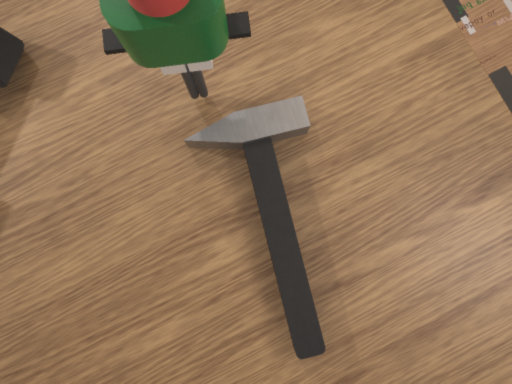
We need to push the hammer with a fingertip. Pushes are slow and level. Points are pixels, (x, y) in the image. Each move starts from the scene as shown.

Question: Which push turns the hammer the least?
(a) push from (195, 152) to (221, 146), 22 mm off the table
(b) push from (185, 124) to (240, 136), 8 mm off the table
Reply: (a)

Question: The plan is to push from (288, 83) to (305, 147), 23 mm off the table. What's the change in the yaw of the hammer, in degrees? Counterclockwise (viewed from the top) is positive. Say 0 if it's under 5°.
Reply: -42

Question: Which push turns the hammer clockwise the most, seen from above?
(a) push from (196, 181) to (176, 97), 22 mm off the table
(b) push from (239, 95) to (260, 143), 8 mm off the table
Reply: (a)

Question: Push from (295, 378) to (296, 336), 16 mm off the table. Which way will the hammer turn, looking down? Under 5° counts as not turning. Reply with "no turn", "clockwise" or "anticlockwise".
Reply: no turn

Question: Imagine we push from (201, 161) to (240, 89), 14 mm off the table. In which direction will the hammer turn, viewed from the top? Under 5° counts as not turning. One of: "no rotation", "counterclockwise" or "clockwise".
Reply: clockwise

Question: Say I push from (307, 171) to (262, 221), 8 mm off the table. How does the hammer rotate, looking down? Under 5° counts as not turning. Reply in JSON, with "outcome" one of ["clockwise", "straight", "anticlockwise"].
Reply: {"outcome": "clockwise"}

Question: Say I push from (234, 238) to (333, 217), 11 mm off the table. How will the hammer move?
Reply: It slides, and turns counterclockwise by about 40° (seen from above).

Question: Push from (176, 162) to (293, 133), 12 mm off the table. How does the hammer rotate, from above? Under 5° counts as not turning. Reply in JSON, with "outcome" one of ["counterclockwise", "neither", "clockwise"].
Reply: {"outcome": "counterclockwise"}

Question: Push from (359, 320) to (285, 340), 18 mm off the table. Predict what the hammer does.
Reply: It slides, and turns clockwise by about 10° (seen from above).

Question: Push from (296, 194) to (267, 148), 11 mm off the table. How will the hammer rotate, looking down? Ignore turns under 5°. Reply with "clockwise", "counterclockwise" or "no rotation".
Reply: clockwise
